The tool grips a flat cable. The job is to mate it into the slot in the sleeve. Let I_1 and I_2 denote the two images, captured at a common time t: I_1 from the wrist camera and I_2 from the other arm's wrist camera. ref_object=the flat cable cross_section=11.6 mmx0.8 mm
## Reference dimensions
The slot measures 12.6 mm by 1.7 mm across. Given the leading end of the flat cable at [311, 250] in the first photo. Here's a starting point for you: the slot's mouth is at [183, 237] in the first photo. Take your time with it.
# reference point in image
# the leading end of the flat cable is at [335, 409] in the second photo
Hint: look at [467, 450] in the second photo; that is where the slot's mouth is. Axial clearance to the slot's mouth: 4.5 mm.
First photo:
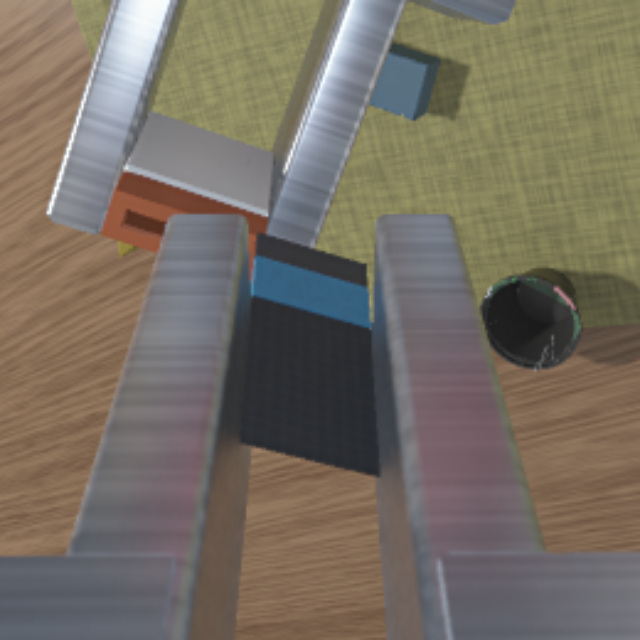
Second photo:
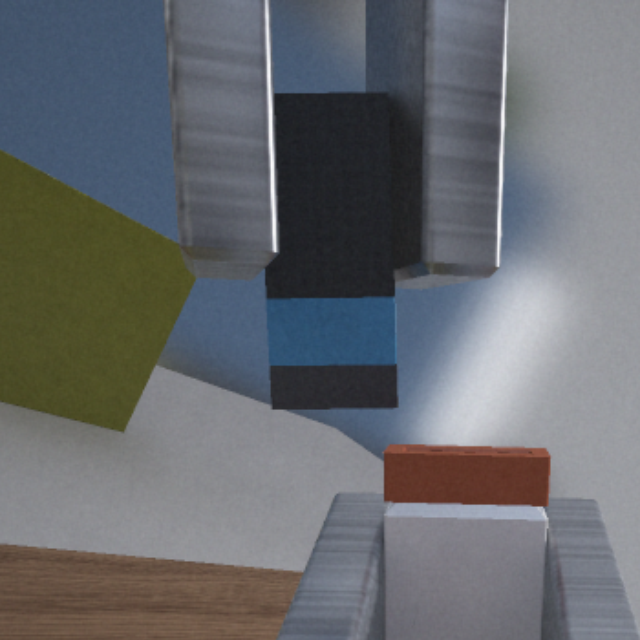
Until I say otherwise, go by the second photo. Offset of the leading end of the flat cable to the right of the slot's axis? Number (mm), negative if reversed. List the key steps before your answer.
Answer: Leading end at [335, 409], slot at [467, 450]
Gap along the axis ≈ 4.5 mm
Pushed straight in, it lands at [336, 456]
Its miss has a component of 131.0 px to the left
Scale that way ≈ 10.21 px/mm
Offset = 131.0 / 10.21 = 12.8 mm
=> -12.8
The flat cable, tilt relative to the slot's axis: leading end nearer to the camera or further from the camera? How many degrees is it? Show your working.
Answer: If it were straight, the flat cable would be seen about 84° from end-on
It's seen about 90° from end-on
Its back end leans 90 - 84 = 6° further from the camera, so its leading end points nearer to the camera
=> nearer, 6 deg
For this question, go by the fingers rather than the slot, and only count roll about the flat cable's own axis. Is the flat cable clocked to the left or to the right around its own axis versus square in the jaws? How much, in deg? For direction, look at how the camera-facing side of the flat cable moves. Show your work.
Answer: Across its leading end, its midline runs from [272, 409] to [398, 408]
Square in the fingers, that would run from [270, 410] to [396, 407]
So it's rolled about 20° to the left
=> left, 20 deg
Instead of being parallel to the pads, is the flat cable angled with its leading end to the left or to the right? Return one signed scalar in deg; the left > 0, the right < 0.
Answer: 0
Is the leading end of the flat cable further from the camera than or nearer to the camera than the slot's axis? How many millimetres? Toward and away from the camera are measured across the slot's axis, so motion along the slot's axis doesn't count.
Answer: nearer, 4.3 mm
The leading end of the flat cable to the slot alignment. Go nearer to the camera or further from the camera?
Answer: further
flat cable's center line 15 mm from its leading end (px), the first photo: [311, 350]
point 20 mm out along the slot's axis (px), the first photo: [154, 348]
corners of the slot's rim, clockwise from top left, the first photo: [128, 211], [242, 248], [237, 261], [123, 225]
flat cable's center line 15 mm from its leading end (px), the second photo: [328, 241]
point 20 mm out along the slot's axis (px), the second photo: [472, 244]
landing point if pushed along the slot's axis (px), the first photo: [311, 229]
